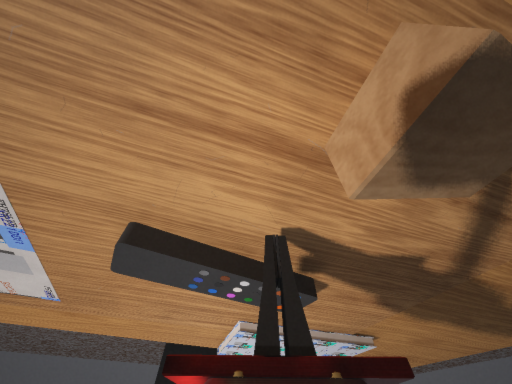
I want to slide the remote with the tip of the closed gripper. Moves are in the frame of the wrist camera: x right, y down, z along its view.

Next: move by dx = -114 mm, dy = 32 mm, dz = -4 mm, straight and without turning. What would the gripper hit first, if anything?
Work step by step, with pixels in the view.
Path of the gripper's tip: (274, 239) to (85, 293)
Height above the table: 11 mm to 36 mm
Nothing is in the way.
Answer: Nothing
